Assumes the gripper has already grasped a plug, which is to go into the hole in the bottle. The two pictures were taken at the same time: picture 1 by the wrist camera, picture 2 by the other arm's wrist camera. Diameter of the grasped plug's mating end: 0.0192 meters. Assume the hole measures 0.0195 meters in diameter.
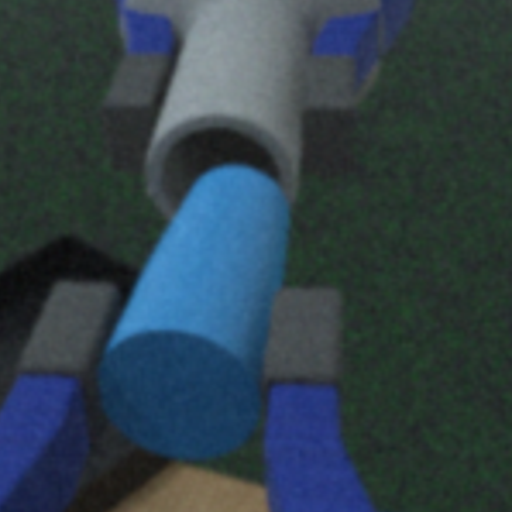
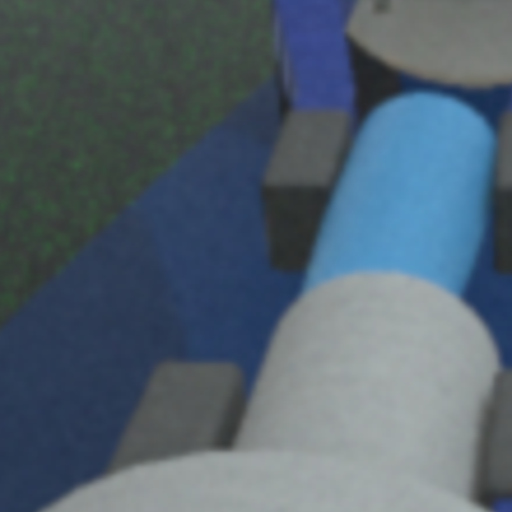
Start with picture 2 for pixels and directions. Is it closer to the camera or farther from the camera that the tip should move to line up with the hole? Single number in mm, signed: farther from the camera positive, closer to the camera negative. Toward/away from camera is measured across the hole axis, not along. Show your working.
Picture 2: tip at (361, 344), hole at (384, 373)
Picture 1: tip at (238, 211), hole at (220, 180)
Let g be the gap along the axis, d the offset away from picture 2's camera, and s the offset to the right in picture 2
s ≈ -3.2 mm
In picture 2 it looks 2.5 mm out along the axis: 0.53 g - 0.85 d - 0.02 s = 2.5
In picture 1 it looks 4.2 mm out along the axis: 0.54 g + 0.74 d + 0.4 s = 4.2
Solving: g = 7.6 mm, d = 1.9 mm
So: -1.9
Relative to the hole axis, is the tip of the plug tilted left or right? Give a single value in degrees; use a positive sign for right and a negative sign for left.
-3
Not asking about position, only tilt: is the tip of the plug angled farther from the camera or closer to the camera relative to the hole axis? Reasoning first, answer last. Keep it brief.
Tip at (361, 344)
30 mm back along its center line: (408, 214)
If it were straight, that would be at (393, 228)
The difference has a component of 17.2 px closer to the camera
At about 7.08 px/mm, that's 17.2 / 7.08 = 2.4 mm
Its tail end leans asin(2.4 / 30) = 5° that way, so its tip points farther from the camera
So: farther
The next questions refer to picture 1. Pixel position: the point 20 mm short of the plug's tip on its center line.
(214, 283)
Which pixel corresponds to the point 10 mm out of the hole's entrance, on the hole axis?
(213, 215)
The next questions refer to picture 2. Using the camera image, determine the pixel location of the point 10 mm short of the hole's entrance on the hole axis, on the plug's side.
(395, 327)
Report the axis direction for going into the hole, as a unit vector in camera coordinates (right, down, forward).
[-0.02, 0.48, -0.87]
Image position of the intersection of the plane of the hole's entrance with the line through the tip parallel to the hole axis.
(351, 380)
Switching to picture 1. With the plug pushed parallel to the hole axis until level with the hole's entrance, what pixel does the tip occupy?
(242, 185)
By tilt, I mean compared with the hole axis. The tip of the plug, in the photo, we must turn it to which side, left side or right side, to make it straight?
left
